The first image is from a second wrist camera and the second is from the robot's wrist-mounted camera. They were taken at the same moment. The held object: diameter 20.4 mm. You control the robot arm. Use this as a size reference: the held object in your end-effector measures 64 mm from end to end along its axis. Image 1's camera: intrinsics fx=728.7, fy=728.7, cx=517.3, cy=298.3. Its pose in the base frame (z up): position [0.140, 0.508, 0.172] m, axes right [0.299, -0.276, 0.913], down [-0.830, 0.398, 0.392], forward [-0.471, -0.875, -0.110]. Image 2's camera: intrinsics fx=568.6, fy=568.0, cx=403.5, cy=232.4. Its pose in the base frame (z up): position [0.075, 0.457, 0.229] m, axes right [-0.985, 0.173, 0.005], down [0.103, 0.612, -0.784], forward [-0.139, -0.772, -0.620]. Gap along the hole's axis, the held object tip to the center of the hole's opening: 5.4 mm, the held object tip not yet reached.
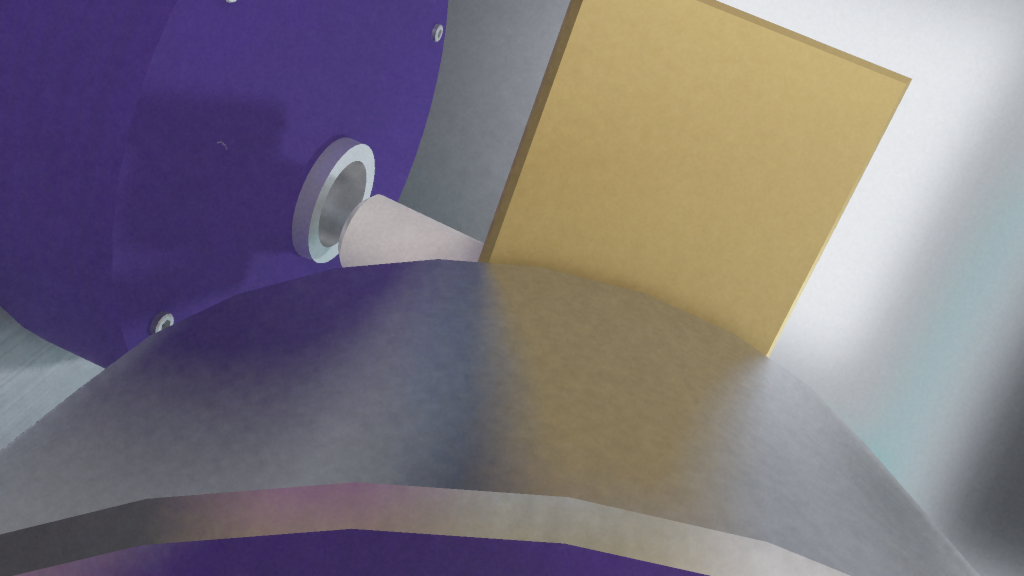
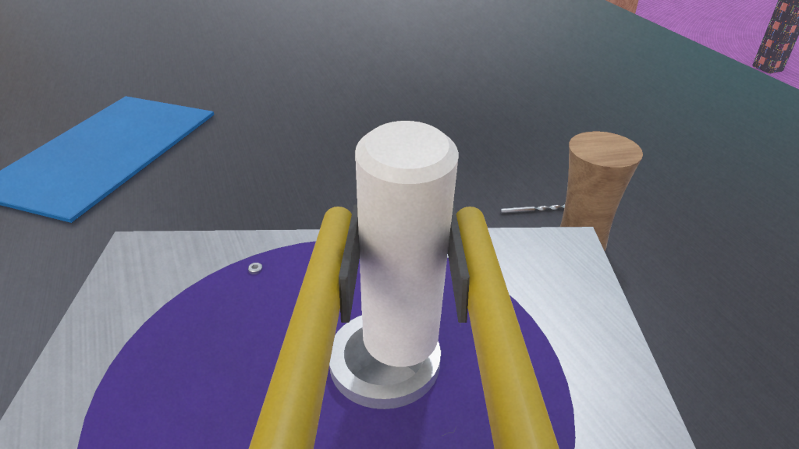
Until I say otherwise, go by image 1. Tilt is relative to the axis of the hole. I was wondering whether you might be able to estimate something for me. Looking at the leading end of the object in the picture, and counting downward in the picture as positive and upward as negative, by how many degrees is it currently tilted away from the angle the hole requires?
-2.6°
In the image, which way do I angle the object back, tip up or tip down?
Tip down
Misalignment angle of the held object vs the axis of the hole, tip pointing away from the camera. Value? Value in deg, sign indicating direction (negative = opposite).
4.5
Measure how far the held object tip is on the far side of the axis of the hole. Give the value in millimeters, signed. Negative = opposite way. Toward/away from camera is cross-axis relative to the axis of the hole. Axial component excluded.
1.3
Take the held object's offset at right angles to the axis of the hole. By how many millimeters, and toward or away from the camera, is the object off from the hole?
1.3 mm away from the camera.
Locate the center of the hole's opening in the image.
(343, 204)
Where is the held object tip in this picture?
(357, 229)
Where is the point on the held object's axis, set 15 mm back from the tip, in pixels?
(410, 255)
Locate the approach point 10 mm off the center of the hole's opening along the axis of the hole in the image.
(380, 220)
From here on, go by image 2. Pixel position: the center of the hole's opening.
(384, 351)
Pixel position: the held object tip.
(400, 339)
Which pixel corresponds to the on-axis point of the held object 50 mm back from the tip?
(405, 197)
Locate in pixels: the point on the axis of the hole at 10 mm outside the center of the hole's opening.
(384, 327)
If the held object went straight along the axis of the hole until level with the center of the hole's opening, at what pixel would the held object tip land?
(400, 351)
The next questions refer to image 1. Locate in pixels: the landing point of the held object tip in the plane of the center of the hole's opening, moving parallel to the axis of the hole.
(338, 221)
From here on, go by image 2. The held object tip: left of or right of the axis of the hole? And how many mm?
Right, 4.4 mm
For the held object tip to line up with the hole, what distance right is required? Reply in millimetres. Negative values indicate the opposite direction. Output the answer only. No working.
-4.4
